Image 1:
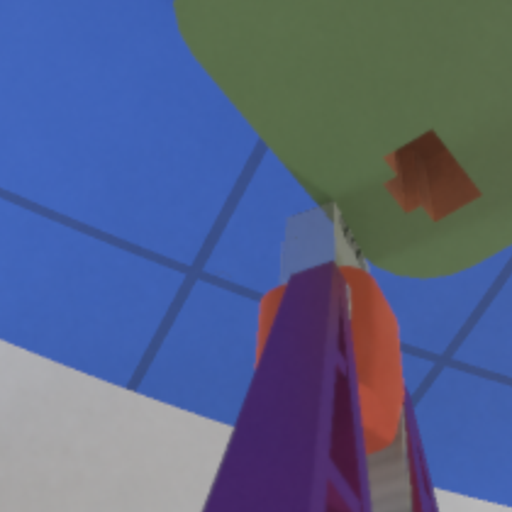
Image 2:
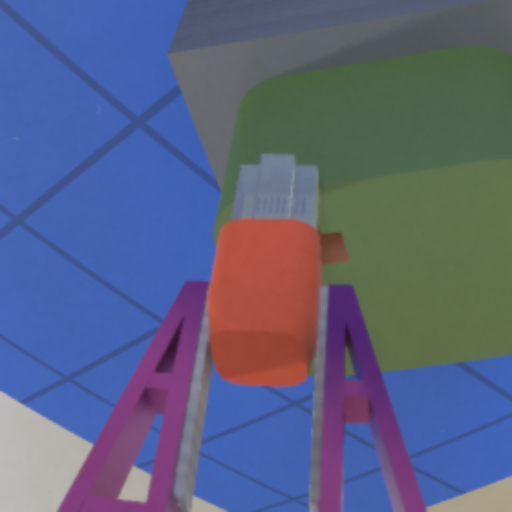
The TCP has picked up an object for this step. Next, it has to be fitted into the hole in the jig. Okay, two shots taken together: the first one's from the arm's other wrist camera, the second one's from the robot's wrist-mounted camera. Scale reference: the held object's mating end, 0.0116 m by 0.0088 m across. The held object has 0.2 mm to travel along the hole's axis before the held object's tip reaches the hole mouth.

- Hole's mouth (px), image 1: [433, 176]
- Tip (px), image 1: [328, 241]
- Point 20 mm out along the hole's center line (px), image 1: [450, 273]
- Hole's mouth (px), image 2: [309, 250]
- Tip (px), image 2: [280, 180]
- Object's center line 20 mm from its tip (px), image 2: [268, 278]
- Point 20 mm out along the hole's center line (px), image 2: [302, 347]
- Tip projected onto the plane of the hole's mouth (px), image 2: [280, 179]
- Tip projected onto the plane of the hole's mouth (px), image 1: [328, 241]
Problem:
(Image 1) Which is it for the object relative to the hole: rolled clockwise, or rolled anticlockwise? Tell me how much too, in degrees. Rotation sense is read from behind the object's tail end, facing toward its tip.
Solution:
11° clockwise
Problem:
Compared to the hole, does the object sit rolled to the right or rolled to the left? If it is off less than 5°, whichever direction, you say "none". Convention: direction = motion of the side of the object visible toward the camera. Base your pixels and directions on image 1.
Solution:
Right
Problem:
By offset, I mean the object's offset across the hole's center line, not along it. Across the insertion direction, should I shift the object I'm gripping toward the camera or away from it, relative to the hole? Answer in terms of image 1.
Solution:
I should shift it toward the camera.
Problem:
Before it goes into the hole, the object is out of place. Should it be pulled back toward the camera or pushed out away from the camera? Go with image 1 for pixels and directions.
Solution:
Pulled back
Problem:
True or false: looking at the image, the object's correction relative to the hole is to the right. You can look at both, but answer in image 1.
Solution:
True
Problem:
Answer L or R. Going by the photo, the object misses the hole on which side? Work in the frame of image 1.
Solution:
L
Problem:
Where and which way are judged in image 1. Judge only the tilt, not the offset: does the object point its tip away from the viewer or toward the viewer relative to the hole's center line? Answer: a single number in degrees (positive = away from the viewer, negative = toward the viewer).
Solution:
0
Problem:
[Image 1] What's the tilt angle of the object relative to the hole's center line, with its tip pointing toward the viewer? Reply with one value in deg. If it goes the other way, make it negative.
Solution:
0
